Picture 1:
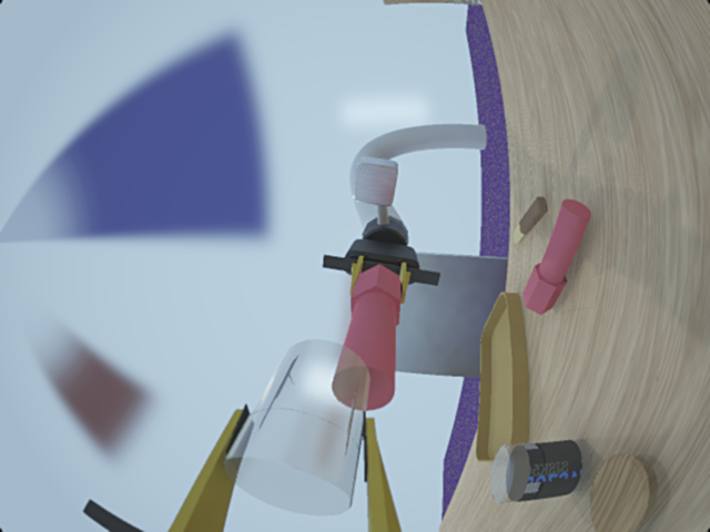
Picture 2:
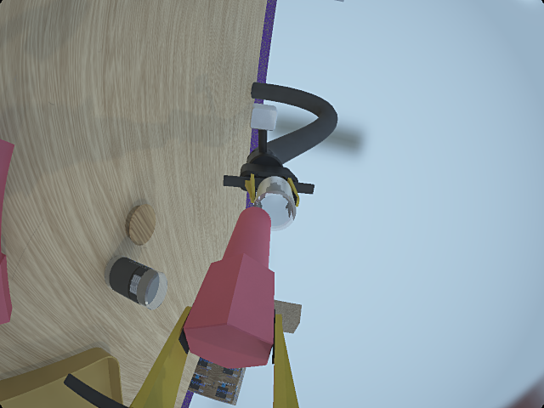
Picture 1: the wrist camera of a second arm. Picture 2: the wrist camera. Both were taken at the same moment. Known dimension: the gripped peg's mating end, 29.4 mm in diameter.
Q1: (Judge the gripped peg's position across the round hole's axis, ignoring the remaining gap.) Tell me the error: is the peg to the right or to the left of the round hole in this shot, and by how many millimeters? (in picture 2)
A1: To the left, 16 millimeters

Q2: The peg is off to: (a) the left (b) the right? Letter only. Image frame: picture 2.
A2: a

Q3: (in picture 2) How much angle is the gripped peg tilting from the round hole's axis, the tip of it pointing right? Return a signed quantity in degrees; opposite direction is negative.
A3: 1

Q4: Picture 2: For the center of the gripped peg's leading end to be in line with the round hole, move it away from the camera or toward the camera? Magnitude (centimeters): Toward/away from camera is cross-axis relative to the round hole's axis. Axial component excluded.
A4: toward, 1.0 cm
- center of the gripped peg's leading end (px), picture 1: (362, 390)
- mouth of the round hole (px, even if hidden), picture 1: (324, 376)
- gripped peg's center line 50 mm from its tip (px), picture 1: (372, 333)
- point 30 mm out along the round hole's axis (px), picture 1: (337, 338)
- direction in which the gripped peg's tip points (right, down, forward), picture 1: [-0.14, 0.32, -0.94]
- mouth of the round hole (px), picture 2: (274, 211)
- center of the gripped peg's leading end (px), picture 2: (254, 222)
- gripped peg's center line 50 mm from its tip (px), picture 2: (247, 253)
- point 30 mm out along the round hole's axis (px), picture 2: (274, 226)
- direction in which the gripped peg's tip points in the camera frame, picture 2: [0.02, -0.35, 0.94]
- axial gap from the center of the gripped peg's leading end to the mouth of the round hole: 0.4 cm
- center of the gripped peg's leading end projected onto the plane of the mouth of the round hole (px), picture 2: (255, 220)
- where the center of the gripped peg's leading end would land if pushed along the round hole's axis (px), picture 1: (361, 396)
